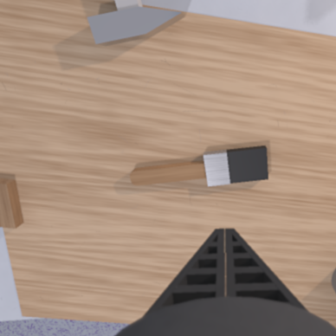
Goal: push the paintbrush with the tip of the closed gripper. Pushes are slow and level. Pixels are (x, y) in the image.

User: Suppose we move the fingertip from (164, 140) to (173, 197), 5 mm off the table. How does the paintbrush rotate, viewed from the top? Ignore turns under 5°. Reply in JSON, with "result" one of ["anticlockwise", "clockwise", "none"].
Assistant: {"result": "anticlockwise"}
